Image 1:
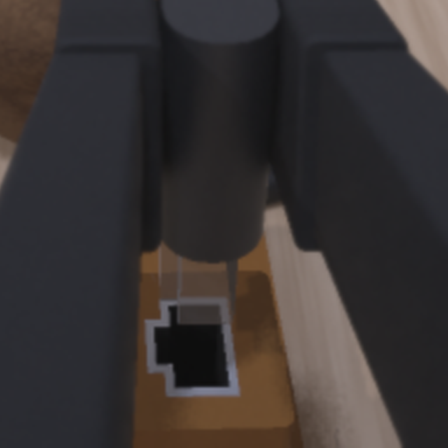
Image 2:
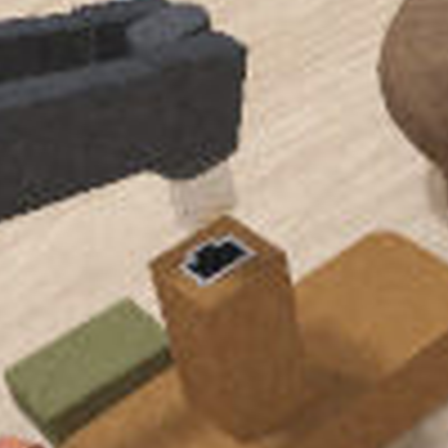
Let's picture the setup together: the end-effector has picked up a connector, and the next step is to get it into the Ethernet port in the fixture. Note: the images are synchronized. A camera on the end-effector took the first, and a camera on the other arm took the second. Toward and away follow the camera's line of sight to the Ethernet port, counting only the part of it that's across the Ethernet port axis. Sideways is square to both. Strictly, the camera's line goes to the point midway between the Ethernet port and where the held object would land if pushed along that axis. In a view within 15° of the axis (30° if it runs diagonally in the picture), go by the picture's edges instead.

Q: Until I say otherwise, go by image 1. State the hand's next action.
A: It's lined up and straight, so slide it straight in.
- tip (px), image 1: x=202, y=284
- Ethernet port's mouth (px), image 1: x=197, y=344
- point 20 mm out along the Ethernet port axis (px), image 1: x=203, y=245
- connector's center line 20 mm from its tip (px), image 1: x=208, y=173
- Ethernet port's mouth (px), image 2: x=216, y=260
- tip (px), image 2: x=207, y=214
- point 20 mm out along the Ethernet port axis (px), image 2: x=200, y=186
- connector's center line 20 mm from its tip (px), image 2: x=190, y=137
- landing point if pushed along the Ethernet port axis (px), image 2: x=217, y=260
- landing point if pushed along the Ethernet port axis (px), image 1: x=199, y=344
